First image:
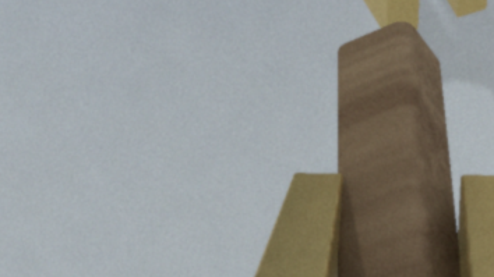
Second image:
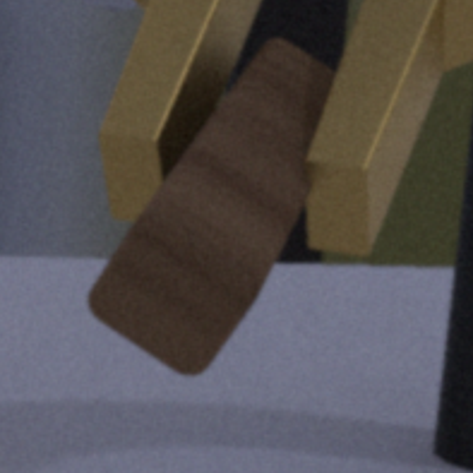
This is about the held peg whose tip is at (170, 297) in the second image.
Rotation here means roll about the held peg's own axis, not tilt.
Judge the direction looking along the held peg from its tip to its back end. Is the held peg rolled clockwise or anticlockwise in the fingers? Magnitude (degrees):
Clockwise, 29 deg
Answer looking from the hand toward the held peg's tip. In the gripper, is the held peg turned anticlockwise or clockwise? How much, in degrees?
Anticlockwise, 29 deg
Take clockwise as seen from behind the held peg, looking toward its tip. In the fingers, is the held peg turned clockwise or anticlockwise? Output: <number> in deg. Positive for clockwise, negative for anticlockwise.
-29
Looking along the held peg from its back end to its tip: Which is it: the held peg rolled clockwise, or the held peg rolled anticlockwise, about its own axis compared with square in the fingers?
Anticlockwise
